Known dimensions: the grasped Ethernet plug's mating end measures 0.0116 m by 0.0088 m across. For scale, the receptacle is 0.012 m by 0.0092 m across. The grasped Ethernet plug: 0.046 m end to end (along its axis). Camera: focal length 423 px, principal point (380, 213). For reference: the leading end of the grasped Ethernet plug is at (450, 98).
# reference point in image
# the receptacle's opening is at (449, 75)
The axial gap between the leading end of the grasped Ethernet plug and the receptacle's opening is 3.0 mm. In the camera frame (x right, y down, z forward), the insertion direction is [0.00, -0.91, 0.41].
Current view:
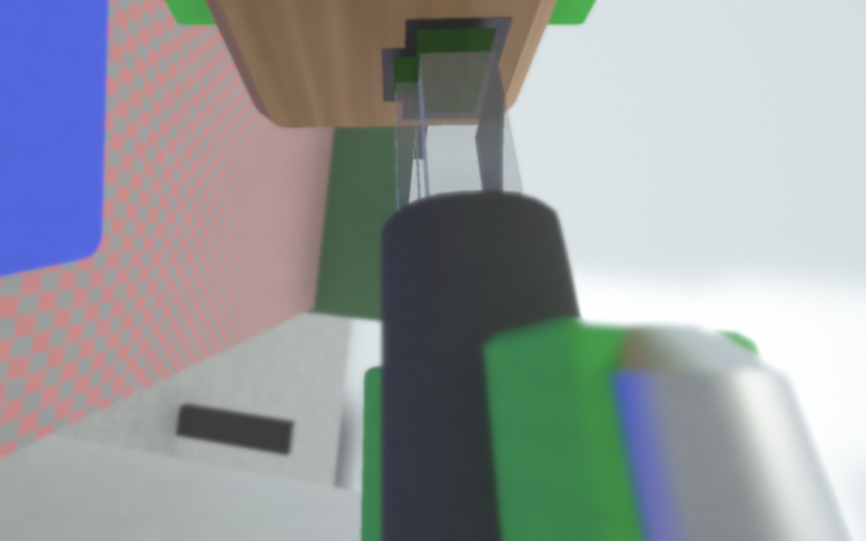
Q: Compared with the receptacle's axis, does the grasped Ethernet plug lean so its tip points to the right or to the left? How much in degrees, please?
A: Left, 1.1 degrees
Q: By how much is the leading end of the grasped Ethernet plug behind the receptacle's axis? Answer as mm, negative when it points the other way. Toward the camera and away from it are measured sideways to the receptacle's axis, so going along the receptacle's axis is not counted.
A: 0
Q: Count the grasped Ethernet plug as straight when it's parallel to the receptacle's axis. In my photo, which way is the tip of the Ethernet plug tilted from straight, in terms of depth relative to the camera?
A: Away from the camera
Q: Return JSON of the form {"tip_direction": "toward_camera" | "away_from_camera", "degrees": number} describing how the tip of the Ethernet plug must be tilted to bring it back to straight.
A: {"tip_direction": "toward_camera", "degrees": 5.2}
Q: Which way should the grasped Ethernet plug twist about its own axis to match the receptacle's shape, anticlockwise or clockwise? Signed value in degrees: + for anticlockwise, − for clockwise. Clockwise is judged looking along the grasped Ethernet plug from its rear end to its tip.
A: -0.3
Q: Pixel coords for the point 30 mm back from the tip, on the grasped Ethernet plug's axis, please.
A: (487, 440)
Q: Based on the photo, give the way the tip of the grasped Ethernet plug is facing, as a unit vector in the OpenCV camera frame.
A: [0.00, -0.87, 0.49]
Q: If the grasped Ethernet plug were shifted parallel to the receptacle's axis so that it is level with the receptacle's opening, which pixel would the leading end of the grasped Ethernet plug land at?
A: (448, 75)
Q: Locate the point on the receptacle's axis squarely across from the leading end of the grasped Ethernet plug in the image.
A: (451, 99)
